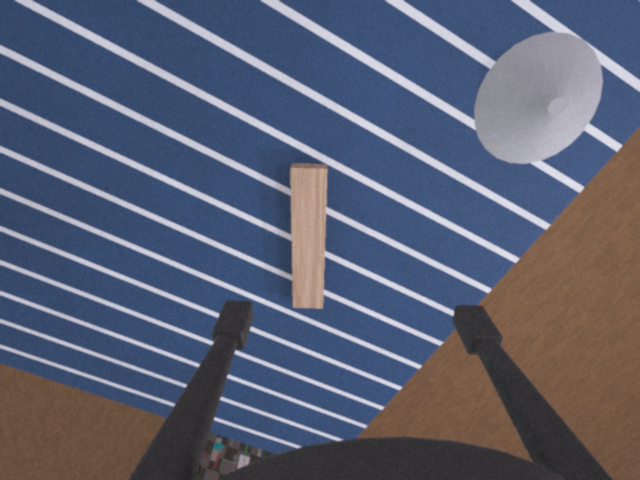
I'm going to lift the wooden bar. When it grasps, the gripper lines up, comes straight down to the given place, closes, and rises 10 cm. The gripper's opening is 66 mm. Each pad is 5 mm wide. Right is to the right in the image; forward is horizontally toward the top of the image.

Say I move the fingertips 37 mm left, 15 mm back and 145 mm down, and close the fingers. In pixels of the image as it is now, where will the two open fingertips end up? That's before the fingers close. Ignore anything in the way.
(241, 200) and (332, 201)

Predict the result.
The fingers miss it, and close on air.

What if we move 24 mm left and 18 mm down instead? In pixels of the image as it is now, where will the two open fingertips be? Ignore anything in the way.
(197, 278) and (372, 282)

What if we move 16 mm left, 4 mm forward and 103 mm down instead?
(259, 194) and (370, 196)
